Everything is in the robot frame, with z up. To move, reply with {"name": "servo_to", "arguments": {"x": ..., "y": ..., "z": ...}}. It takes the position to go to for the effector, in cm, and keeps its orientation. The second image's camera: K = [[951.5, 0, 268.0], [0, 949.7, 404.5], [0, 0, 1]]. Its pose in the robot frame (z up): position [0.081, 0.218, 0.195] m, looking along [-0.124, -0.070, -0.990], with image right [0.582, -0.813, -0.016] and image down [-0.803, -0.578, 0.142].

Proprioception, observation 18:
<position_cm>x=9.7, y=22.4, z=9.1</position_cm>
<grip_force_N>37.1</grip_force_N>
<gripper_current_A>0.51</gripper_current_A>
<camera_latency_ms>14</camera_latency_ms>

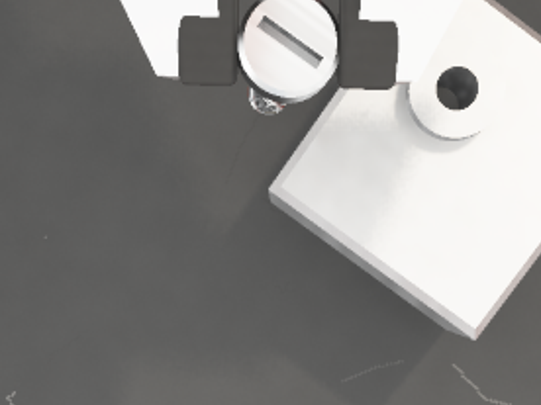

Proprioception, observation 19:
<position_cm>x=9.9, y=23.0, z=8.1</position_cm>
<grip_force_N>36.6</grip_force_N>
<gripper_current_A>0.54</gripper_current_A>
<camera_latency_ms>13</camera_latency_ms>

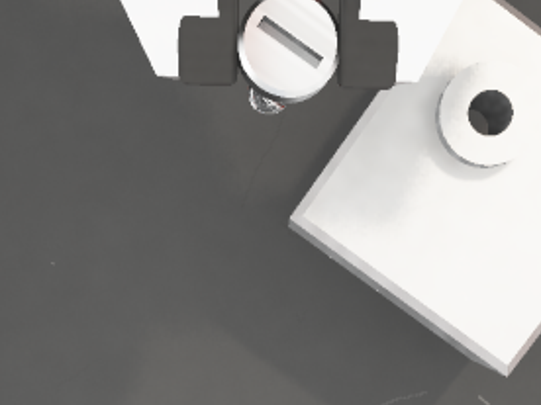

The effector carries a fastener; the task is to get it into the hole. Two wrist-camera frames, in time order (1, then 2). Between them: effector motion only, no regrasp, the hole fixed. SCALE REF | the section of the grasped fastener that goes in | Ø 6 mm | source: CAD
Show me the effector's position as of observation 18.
x=9.7, y=22.4, z=9.1

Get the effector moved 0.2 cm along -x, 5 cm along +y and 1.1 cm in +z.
{"name": "servo_to", "arguments": {"x": 9.7, "y": 28.0, "z": 9.2}}
